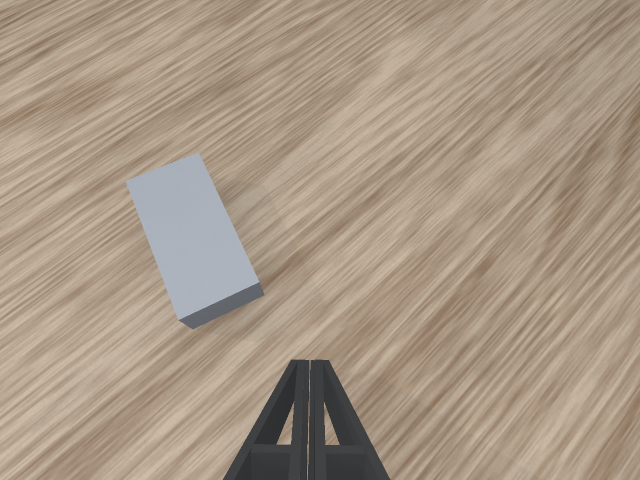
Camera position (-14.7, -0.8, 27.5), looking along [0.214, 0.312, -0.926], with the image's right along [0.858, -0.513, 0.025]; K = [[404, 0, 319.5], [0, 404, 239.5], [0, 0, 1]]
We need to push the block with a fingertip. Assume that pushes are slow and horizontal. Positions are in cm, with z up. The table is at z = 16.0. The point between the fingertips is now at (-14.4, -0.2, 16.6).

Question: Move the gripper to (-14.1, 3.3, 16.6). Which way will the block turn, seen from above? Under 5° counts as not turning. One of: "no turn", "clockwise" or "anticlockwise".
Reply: anticlockwise
